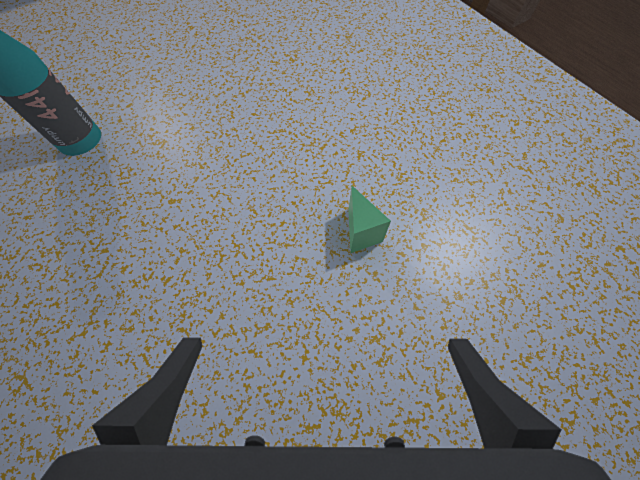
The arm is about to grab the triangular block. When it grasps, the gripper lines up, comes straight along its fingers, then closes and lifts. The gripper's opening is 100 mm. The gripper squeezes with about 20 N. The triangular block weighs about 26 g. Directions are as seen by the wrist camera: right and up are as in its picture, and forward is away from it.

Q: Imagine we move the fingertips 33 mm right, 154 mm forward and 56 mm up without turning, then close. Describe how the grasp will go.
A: It's held firmly, and lifts cleanly.

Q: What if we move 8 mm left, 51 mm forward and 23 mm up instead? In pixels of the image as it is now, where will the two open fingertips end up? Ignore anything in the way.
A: (220, 271) and (397, 272)

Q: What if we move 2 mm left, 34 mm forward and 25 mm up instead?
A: (223, 271) and (418, 271)
